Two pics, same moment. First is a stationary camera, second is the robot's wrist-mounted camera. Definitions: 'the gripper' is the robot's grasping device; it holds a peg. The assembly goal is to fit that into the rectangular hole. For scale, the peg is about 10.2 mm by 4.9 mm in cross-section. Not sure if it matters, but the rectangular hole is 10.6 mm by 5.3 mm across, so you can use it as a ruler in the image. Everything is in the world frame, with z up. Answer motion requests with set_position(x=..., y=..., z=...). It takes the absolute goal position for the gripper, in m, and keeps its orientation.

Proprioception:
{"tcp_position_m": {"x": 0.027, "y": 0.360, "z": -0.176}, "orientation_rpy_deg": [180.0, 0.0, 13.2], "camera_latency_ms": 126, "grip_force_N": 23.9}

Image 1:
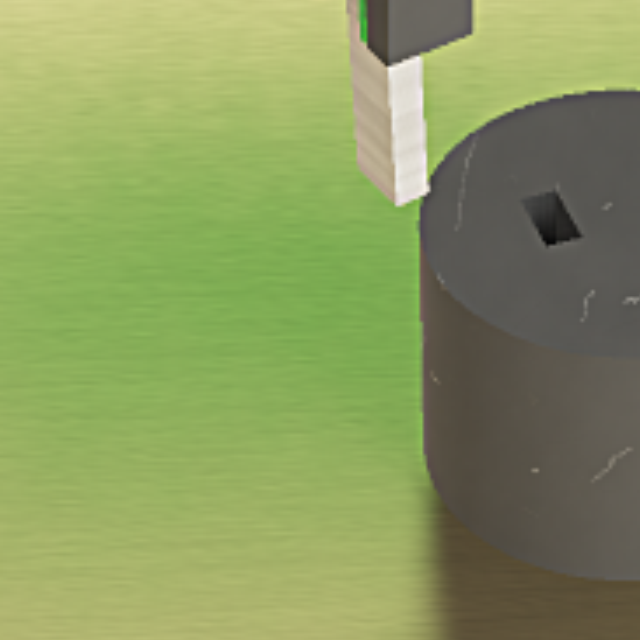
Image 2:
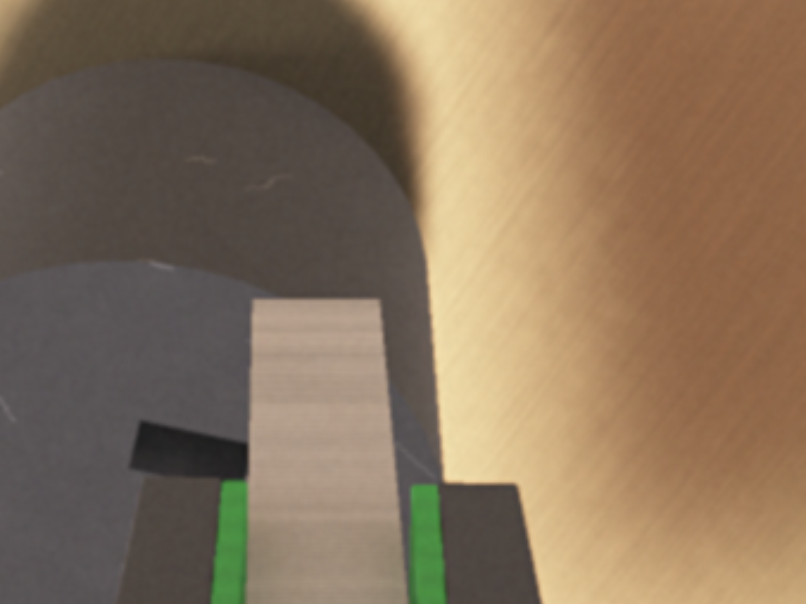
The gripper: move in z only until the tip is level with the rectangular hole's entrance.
set_position(x=0.027, y=0.360, z=-0.183)
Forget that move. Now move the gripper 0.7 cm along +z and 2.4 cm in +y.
set_position(x=0.027, y=0.384, z=-0.169)
